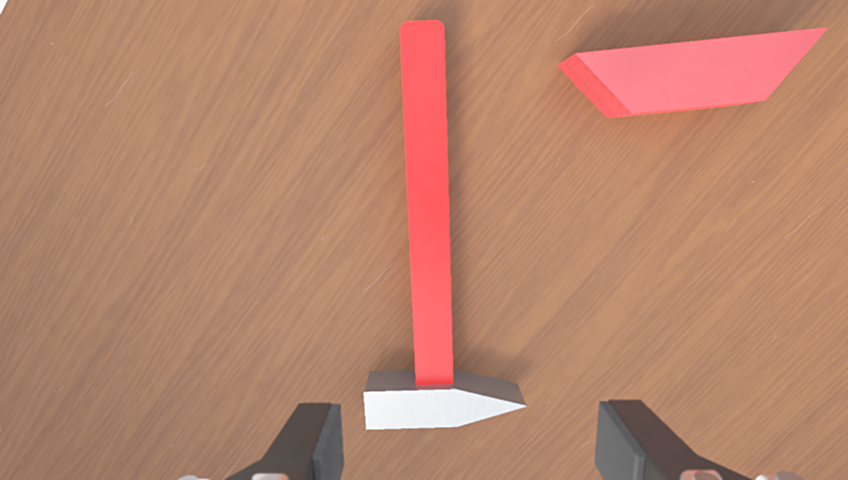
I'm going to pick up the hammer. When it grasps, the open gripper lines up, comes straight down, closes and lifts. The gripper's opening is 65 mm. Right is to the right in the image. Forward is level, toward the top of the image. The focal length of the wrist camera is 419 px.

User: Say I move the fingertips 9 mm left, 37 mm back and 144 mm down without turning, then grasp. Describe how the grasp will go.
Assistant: It's held firmly, and lifts cleanly.

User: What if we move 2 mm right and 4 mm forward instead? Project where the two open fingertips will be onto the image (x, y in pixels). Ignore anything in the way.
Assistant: (350, 418) and (605, 416)

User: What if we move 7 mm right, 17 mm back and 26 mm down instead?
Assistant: (380, 425) and (579, 423)

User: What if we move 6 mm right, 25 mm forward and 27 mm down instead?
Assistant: (374, 305) and (586, 303)

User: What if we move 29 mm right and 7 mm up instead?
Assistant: (455, 453) and (727, 451)

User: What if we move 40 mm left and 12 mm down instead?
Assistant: (211, 406) and (439, 403)

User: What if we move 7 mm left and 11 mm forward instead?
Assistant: (312, 393) and (571, 391)
